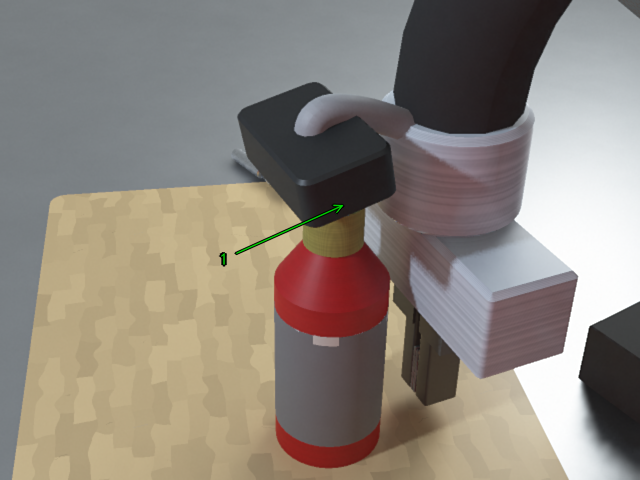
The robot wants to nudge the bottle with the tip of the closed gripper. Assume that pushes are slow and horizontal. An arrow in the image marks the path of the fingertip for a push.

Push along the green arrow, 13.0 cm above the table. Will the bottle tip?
Yes
